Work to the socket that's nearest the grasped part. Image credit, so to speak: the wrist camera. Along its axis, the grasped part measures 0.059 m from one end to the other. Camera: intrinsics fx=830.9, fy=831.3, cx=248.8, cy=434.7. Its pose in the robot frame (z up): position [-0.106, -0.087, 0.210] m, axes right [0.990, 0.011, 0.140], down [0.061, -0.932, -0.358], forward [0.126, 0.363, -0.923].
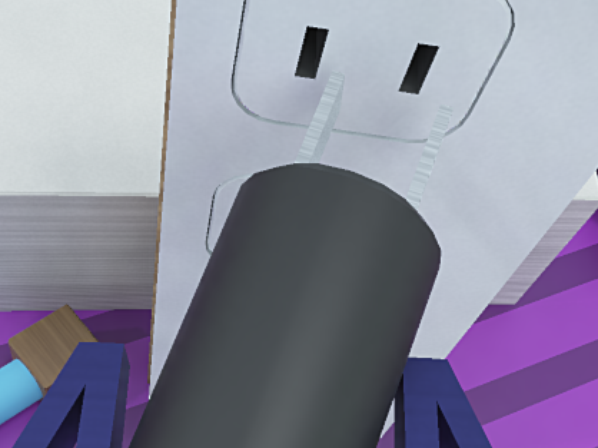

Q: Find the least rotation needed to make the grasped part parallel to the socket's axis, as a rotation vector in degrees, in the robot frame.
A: [-9, 0, 17]

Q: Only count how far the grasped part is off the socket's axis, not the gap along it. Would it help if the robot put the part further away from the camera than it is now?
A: No

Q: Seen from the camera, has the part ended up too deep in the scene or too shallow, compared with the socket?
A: Too deep

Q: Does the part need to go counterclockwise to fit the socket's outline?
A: No

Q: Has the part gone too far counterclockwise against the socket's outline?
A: Yes

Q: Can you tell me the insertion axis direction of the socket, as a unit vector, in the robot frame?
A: [0.04, 1.00, 0.00]

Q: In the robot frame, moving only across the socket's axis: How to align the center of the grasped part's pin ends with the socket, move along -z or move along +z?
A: +z

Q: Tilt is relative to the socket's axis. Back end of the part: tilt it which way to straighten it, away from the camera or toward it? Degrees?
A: Toward the camera, 4°

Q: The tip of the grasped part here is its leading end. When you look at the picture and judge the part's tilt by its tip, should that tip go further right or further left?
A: The tip should go further left.

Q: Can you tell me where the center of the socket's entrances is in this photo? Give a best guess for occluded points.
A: (365, 61)

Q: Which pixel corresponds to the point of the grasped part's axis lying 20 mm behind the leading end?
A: (331, 252)

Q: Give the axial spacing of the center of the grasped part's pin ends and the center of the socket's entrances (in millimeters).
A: 4.6

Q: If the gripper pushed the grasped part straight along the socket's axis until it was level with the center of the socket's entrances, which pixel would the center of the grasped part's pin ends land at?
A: (389, 74)
